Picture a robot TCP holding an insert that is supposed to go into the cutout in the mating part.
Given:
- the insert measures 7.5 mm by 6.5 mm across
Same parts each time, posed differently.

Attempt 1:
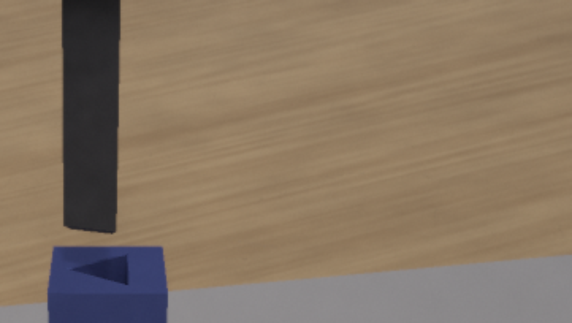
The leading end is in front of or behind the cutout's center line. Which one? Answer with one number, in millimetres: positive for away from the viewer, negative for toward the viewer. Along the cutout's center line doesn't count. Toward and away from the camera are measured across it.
-1.0

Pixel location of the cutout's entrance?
[107, 268]

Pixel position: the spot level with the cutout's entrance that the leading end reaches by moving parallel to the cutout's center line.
[96, 271]

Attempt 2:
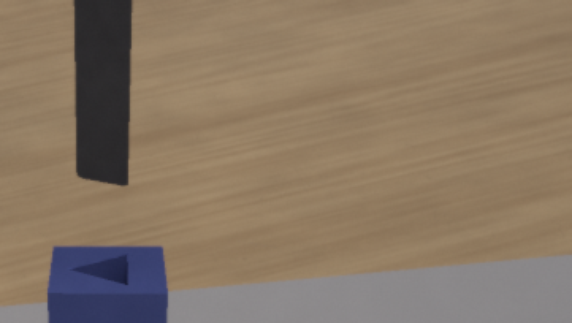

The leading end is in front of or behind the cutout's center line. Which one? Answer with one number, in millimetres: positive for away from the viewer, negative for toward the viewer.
4.1

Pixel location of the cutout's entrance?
[107, 268]

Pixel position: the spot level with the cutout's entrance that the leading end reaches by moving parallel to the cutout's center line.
[109, 255]

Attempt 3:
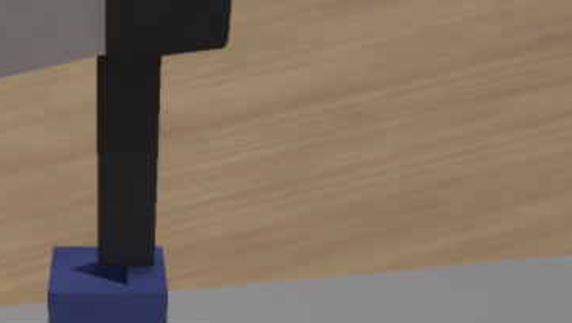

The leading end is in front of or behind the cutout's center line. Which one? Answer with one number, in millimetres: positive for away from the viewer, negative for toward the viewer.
-0.1

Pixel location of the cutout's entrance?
[107, 268]

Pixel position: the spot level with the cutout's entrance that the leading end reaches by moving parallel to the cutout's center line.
[126, 269]

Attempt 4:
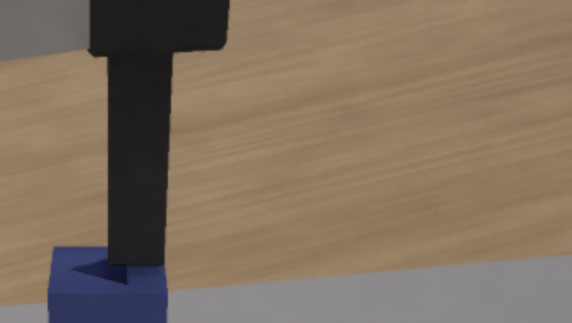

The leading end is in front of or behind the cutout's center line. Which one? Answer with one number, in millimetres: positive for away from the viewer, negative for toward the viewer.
-0.9

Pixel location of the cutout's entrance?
[107, 268]

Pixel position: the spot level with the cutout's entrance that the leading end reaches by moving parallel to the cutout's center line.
[135, 271]

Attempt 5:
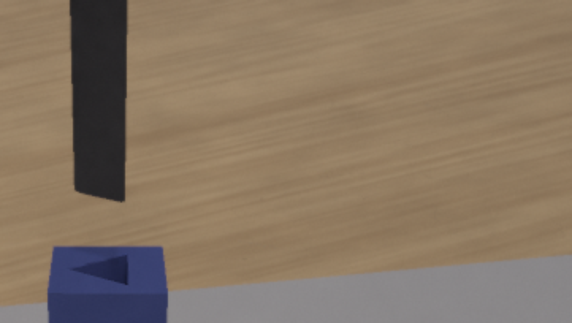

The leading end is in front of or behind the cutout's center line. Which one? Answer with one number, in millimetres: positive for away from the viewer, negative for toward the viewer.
0.0

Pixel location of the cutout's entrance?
[107, 268]

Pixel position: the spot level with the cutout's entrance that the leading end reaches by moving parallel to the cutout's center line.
[107, 268]

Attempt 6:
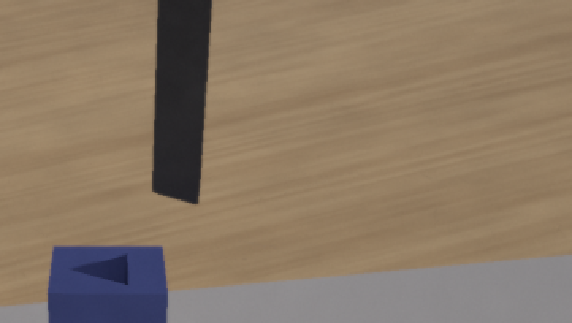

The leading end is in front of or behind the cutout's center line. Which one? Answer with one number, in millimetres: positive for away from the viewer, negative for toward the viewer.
6.3

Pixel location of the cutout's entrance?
[107, 268]

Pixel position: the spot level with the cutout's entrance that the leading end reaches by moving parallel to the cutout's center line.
[180, 250]

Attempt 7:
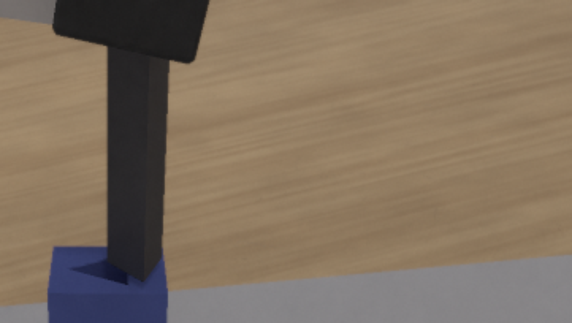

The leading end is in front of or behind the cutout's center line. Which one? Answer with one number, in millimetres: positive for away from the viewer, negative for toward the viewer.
-2.2

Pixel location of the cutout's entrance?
[107, 268]

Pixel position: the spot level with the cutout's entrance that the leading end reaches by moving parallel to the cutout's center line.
[137, 276]

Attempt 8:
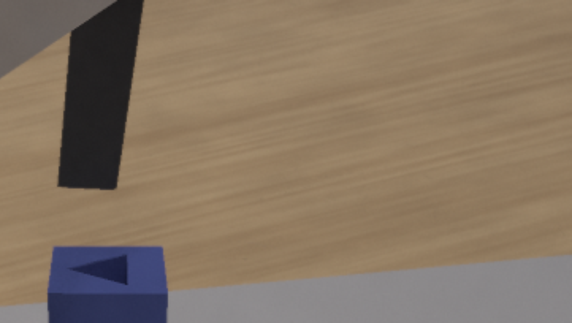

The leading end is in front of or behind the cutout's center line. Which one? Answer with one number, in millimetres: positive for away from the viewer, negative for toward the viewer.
-0.1

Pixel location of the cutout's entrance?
[107, 268]

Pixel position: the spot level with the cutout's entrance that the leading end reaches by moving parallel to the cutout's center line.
[86, 269]
